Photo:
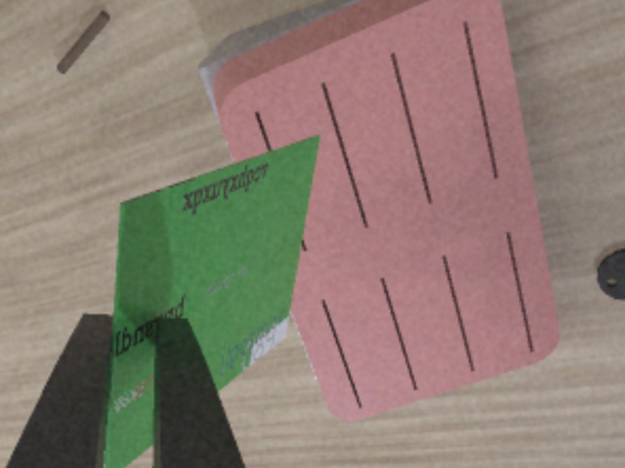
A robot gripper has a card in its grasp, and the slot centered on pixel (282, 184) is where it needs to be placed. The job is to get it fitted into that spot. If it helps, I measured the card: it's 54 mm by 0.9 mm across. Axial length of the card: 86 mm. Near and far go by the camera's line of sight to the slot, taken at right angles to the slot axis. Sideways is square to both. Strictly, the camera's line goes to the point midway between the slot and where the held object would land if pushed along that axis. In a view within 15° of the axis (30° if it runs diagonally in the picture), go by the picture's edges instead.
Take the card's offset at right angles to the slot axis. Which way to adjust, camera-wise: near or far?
Far.
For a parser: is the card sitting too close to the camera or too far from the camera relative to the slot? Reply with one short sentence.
It is too close to the camera.
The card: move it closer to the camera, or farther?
Farther
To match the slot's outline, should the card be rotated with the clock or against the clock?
against
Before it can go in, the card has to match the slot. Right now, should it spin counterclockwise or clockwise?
counterclockwise
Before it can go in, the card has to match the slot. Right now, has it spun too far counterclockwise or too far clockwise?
clockwise
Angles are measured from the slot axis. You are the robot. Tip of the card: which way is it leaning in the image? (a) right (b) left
a
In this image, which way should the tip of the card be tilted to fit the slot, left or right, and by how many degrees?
Left, 25 degrees
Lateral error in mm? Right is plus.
-1.2 mm
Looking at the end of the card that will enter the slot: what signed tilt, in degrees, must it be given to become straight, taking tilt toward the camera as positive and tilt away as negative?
21°
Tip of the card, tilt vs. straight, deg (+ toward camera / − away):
-21°
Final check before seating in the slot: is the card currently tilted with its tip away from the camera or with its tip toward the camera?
It is tilted with its tip 21° away from the camera.
